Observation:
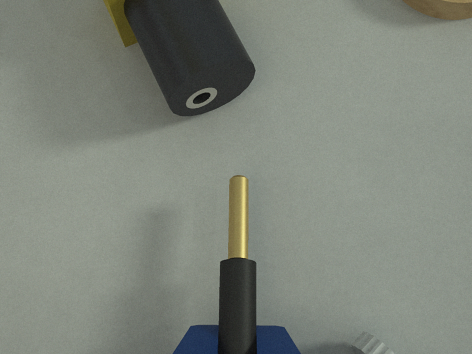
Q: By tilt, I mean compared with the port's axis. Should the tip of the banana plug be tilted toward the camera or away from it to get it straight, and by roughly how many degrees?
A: Toward the camera, 6°

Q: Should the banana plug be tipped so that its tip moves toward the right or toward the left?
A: Its tip should move toward the left.

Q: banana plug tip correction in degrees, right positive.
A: -25
